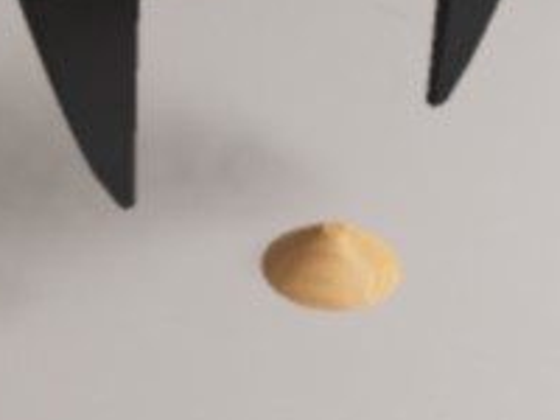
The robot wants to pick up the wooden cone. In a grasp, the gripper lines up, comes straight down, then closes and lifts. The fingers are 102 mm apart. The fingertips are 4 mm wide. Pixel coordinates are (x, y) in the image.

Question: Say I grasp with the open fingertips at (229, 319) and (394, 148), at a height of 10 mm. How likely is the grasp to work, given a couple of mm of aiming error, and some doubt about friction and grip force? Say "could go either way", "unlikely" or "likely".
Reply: unlikely
